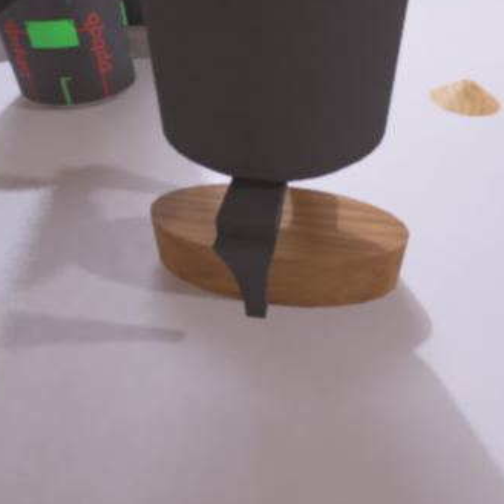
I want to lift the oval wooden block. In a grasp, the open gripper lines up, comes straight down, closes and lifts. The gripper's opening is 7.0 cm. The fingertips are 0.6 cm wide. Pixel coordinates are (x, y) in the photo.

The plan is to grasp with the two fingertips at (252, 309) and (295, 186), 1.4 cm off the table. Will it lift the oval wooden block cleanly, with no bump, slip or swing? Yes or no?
Yes
